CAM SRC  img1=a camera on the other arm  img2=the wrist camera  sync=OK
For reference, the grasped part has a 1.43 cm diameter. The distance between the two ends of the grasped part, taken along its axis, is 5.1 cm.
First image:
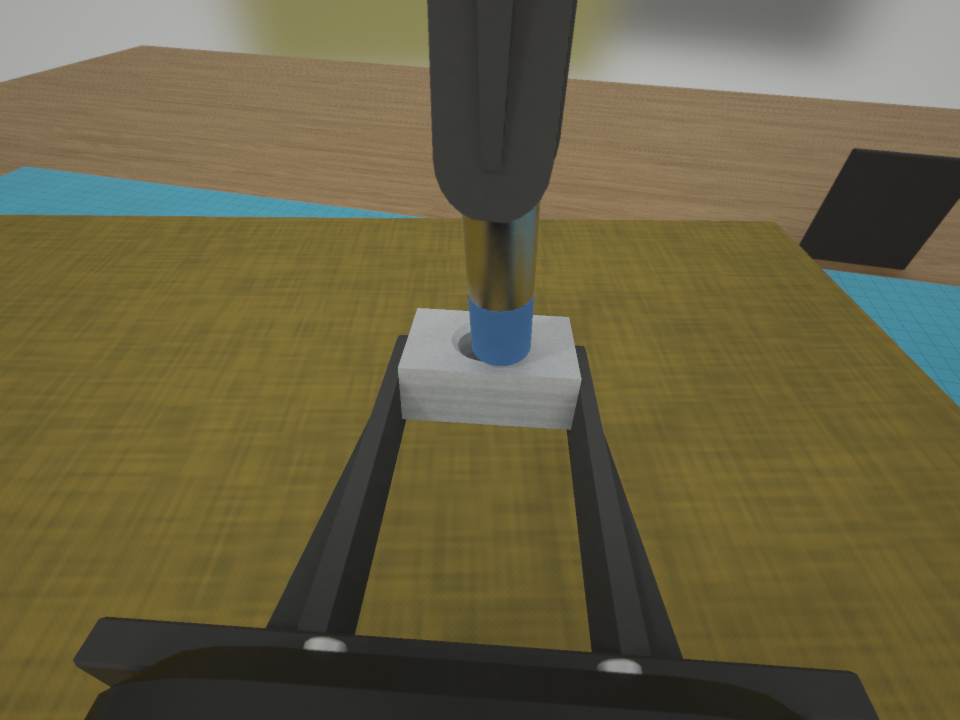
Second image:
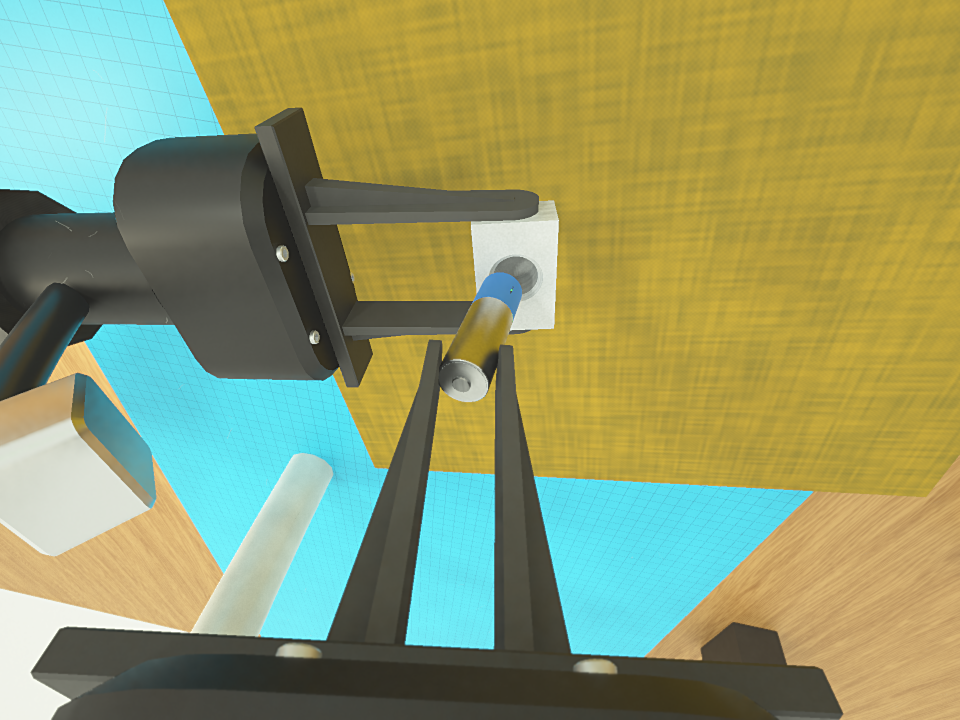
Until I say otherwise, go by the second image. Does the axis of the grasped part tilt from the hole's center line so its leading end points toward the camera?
No

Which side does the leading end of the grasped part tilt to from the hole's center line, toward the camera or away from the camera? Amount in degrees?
4° away

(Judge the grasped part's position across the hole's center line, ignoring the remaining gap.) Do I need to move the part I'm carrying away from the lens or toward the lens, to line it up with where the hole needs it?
I need to move it toward the lens.

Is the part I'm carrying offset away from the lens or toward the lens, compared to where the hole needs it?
It's offset away from the lens.

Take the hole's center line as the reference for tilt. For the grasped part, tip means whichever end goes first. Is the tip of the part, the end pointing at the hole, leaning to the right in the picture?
Yes

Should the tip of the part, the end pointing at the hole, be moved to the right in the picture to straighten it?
No
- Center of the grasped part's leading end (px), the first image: [501, 344]
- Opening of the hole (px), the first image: [488, 340]
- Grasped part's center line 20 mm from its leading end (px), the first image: [500, 279]
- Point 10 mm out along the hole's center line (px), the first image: [490, 305]
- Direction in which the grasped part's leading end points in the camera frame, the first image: [0.03, 0.67, 0.75]
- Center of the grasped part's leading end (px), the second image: [501, 290]
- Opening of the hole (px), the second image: [515, 279]
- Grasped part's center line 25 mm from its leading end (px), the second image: [484, 330]
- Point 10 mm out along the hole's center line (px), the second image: [516, 294]
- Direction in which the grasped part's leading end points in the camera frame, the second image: [0.24, -0.59, 0.77]
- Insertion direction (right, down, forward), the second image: [0.03, -0.65, 0.76]
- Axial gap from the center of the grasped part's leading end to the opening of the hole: 2 mm
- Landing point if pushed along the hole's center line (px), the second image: [501, 287]
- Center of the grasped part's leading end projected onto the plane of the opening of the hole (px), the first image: [500, 351]

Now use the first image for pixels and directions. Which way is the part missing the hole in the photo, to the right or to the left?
It's missing it to the right.

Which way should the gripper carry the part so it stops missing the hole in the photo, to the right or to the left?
It should carry it to the left.
